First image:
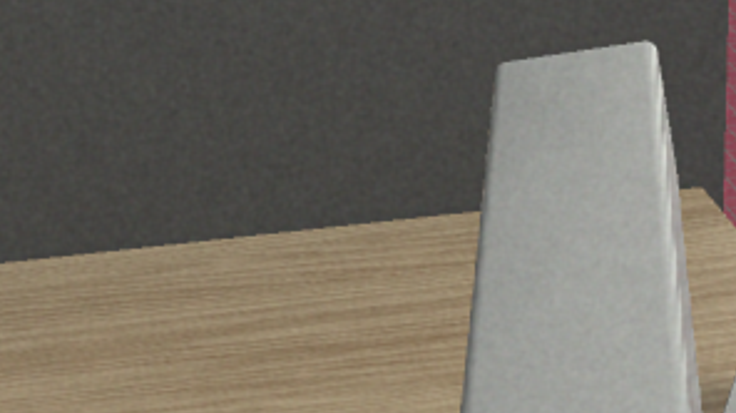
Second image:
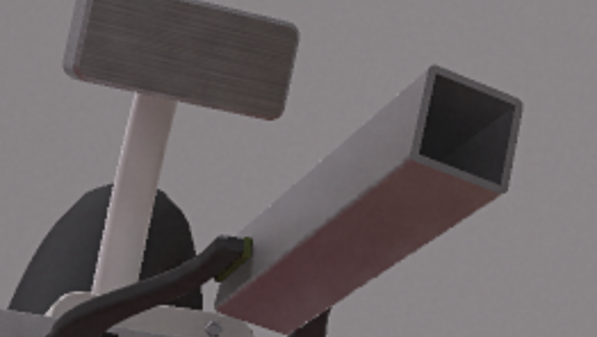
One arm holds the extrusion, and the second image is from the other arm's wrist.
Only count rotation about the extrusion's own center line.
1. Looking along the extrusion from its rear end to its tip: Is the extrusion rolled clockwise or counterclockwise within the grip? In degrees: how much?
counterclockwise, 9°
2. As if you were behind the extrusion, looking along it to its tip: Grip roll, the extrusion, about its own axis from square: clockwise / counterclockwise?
counterclockwise
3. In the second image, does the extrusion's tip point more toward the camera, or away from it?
toward
